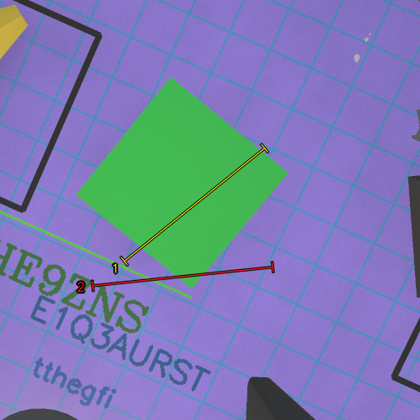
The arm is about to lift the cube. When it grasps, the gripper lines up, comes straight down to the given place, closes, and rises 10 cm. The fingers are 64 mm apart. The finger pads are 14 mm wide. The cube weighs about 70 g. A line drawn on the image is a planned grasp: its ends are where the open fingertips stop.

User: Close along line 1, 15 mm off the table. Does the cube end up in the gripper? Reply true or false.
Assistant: true
